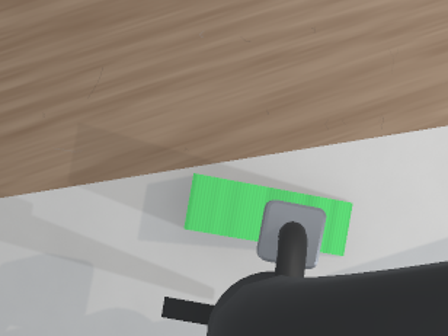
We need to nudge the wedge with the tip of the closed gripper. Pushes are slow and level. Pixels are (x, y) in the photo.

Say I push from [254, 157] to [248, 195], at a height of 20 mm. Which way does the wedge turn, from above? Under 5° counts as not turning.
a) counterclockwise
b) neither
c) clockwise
b
